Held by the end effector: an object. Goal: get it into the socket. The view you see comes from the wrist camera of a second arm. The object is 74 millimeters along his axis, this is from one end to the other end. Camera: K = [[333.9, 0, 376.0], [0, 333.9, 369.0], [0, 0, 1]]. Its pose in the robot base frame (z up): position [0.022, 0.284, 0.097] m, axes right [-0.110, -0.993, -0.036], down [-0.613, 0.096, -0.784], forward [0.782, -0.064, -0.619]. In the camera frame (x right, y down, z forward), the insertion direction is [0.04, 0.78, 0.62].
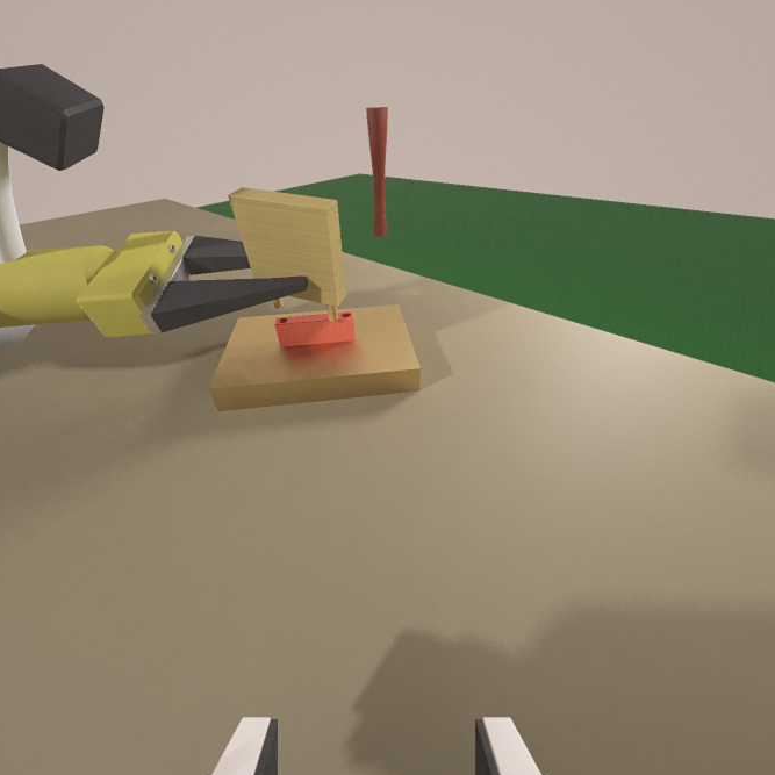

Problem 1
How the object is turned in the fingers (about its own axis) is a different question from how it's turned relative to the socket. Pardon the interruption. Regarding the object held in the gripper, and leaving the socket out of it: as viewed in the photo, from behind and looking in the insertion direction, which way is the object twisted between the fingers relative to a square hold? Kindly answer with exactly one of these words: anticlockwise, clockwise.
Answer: clockwise
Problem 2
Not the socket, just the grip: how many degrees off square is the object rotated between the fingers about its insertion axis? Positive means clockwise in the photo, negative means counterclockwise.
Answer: 27°
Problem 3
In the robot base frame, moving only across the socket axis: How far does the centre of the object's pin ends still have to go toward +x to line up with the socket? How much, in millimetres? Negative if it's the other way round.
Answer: -4.9
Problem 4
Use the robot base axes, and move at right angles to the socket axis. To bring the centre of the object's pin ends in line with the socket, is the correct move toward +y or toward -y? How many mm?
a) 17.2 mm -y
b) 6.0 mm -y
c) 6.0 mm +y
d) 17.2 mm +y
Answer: b
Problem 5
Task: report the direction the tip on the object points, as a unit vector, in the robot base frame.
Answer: [0.15, 0.01, -0.99]
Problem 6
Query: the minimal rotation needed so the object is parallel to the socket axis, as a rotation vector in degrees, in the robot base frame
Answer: [0, 9, 0]
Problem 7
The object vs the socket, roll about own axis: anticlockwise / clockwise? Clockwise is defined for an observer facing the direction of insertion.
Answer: Clockwise
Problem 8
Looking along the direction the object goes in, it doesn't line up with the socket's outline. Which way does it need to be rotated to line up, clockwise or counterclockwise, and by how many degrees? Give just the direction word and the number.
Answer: counterclockwise 27
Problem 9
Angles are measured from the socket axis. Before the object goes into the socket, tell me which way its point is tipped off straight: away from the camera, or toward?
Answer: Away
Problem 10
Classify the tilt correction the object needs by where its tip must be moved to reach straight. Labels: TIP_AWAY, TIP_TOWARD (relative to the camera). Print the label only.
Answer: TIP_TOWARD
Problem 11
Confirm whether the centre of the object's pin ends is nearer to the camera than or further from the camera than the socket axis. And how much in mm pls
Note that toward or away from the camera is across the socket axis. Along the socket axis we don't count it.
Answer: Further, 5.6 mm
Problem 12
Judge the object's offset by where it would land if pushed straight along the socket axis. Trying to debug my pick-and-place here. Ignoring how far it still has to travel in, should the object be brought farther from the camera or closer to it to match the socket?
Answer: Closer
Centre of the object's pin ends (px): (305, 312)
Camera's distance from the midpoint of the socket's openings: 23.1 cm
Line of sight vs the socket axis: 61°
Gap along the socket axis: 2.1 mm
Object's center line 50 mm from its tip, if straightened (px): (291, 236)
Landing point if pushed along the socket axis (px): (305, 315)
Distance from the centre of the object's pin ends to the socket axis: 7.7 mm
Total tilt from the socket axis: 9°
